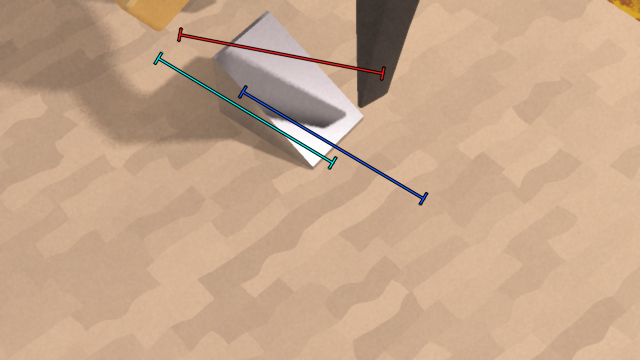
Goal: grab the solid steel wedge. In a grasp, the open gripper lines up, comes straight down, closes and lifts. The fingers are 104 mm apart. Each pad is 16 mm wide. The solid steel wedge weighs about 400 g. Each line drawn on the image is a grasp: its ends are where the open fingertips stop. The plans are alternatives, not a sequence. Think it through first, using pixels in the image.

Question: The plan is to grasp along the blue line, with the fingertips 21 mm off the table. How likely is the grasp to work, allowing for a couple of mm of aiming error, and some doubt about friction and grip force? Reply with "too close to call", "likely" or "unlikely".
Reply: Open fingertips: (242, 91) and (423, 198)
Way in: a finger hits the solid steel wedge at (246, 67).
Answer: unlikely

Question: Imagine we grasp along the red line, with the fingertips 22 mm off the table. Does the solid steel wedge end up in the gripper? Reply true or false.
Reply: Open fingertips: (179, 34) and (382, 73)
Way in: clear.
The fingers overlap it by 17 mm from their tips.
They meet a corner or a slope.
That's too steep for friction to hold.
Answer: false
